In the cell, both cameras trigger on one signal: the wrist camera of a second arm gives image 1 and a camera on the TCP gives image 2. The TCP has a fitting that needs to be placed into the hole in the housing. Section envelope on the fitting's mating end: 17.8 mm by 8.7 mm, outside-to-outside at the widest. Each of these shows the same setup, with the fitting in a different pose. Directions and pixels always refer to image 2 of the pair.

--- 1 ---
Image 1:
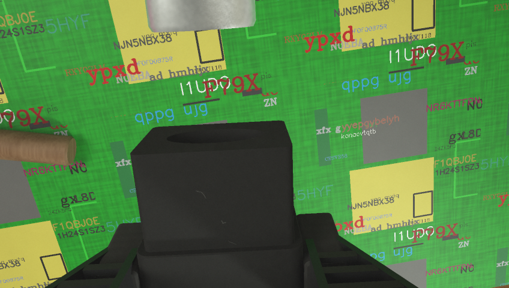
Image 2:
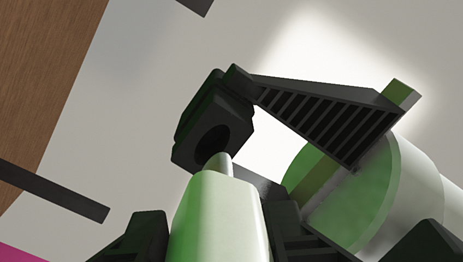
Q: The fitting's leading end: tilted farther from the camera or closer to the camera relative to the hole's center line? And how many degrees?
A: closer, 1.1°
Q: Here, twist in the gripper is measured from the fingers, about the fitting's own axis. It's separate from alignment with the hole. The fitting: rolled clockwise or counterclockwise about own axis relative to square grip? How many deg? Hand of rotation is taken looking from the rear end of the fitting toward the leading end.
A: clockwise, 27.3°
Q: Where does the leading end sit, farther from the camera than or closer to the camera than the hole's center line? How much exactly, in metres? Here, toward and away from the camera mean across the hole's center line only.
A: farther, 0.001 m
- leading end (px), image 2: [214, 176]
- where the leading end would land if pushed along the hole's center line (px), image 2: [216, 148]
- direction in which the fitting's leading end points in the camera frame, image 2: [-0.05, -0.40, 0.91]

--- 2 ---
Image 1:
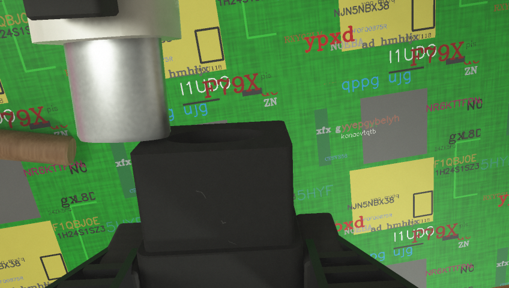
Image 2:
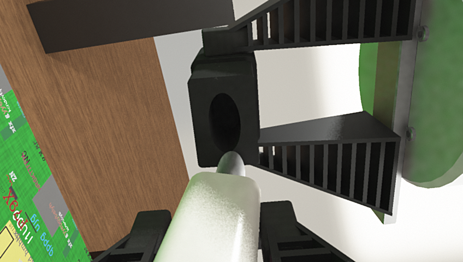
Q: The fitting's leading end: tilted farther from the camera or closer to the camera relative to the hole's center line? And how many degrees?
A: closer, 1.0°
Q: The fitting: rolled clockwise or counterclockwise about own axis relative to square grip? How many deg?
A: clockwise, 8.9°
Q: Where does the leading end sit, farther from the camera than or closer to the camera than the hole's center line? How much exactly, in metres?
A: farther, 0.016 m
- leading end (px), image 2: [230, 176]
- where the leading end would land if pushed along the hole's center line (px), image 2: [230, 175]
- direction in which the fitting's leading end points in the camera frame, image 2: [0.11, -0.39, 0.91]

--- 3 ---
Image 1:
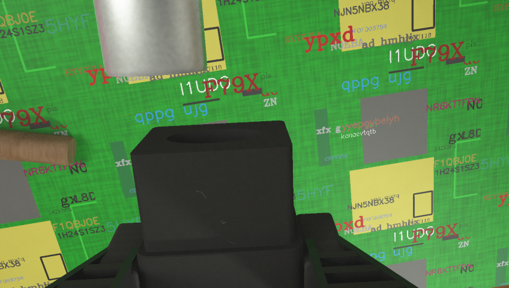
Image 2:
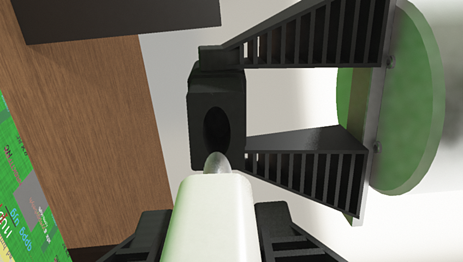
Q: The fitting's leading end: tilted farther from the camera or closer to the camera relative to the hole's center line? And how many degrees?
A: 0.0°
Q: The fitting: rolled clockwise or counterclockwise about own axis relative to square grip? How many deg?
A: clockwise, 2.6°
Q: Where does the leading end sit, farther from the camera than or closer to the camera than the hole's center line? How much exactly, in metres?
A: farther, 0.009 m
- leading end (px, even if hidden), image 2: [218, 177]
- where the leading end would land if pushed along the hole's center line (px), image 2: [218, 158]
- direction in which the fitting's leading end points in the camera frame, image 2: [-0.01, -0.38, 0.92]

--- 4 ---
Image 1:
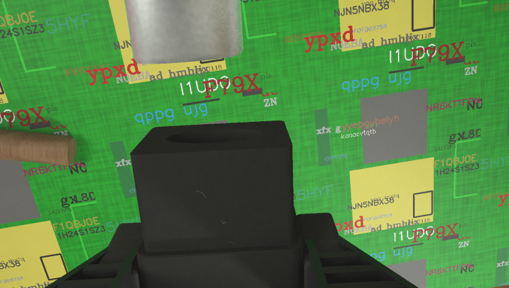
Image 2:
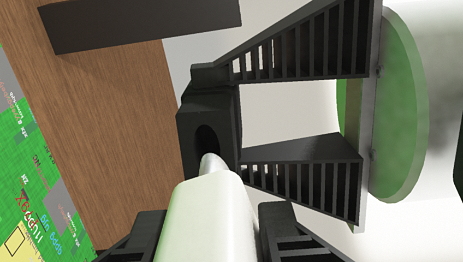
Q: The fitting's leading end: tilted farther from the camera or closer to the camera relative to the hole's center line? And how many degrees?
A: farther, 0.8°
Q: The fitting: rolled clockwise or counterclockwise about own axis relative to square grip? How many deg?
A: counterclockwise, 14.7°
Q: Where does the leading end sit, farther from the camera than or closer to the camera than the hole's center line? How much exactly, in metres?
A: farther, 0.001 m
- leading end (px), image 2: [217, 177]
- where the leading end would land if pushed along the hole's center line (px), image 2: [221, 155]
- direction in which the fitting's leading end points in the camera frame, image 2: [-0.01, -0.38, 0.92]

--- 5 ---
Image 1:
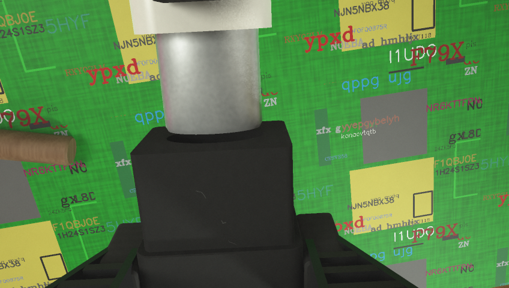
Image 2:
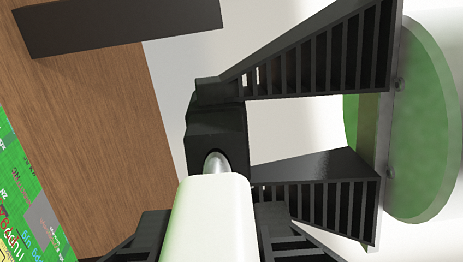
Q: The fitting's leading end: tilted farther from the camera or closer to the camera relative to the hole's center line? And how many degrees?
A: 0.0°
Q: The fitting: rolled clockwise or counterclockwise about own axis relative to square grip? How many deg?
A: 0.0°
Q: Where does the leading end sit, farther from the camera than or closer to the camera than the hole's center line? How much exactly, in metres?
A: 0.000 m
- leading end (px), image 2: [217, 177]
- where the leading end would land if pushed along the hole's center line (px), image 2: [218, 174]
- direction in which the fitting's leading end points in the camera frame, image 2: [-0.01, -0.38, 0.92]

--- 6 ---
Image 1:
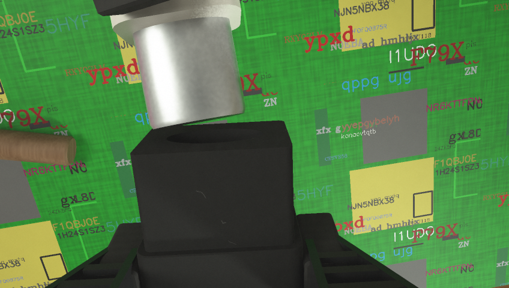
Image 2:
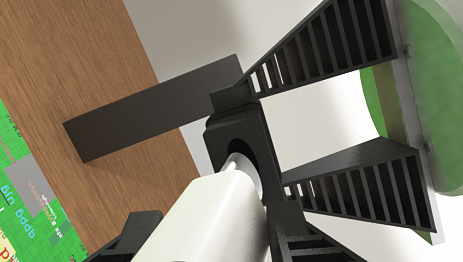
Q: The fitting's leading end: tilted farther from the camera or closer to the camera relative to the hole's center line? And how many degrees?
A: closer, 12.4°
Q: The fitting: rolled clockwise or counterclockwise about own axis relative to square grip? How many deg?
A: counterclockwise, 18.3°
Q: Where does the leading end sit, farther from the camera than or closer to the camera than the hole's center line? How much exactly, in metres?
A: farther, 0.003 m
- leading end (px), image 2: [245, 177]
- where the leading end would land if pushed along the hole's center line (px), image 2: [245, 174]
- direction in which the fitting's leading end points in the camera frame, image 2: [0.27, -0.37, 0.89]
